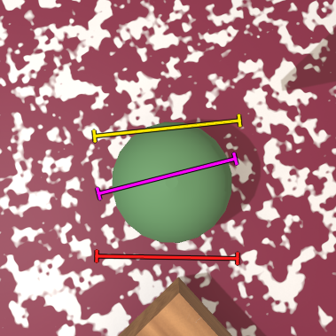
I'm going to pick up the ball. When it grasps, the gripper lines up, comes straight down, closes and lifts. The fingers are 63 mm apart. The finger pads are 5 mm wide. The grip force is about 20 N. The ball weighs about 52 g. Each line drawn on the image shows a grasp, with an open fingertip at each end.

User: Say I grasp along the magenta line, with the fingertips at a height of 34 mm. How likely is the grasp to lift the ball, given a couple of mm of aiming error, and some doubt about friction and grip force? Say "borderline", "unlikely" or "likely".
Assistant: likely
